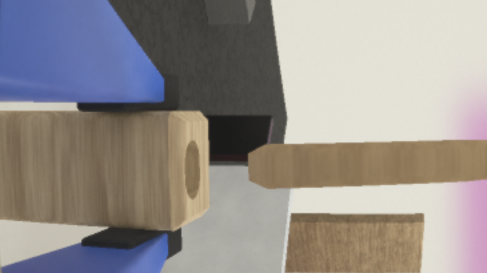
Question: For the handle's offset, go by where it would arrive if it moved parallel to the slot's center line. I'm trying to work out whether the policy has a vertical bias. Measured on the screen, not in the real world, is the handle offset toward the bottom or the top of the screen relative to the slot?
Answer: Top
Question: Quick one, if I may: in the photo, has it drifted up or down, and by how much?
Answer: Up, 0.8 mm
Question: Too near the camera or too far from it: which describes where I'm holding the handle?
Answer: Too far from it.
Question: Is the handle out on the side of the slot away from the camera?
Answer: Yes
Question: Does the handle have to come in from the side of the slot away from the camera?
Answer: Yes
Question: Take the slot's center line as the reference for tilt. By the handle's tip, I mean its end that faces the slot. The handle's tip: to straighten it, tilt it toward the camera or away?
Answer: Away, by 12.5°.
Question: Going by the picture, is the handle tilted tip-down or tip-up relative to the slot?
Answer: tip-down
